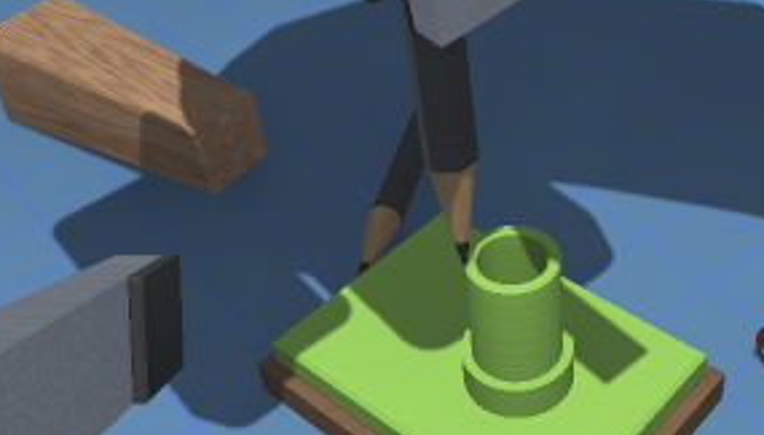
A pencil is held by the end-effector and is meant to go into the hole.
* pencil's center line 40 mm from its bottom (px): (438, 59)
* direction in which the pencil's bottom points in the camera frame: [0.07, 0.83, 0.56]
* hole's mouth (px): (512, 256)
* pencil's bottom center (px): (464, 263)
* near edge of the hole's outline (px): (514, 282)
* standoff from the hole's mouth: 0.1 cm
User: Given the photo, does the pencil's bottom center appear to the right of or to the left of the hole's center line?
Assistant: left
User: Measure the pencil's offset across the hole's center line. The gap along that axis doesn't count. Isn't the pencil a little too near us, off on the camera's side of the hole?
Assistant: Yes
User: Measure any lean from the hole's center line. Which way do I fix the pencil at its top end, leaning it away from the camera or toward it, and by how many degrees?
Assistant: Toward the camera, 5°
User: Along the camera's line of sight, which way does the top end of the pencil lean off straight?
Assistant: Away from the camera
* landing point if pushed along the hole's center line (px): (465, 268)
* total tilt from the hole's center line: 5°
